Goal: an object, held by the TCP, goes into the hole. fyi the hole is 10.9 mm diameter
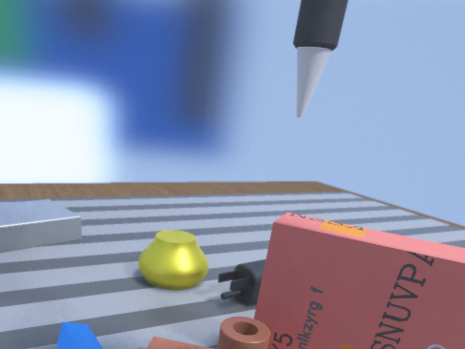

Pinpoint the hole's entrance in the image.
(245, 328)
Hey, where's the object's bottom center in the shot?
(299, 117)
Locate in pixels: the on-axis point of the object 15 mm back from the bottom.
(310, 64)
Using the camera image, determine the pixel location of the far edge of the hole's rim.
(246, 322)
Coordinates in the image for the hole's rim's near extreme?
(244, 334)
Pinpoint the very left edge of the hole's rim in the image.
(232, 325)
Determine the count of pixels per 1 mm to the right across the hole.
2.4
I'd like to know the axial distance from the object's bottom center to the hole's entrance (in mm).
82
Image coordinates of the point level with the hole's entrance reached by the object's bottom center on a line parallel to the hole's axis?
(255, 327)
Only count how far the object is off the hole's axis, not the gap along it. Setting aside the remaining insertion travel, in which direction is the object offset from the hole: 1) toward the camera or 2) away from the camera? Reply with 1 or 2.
2
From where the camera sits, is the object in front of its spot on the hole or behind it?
behind
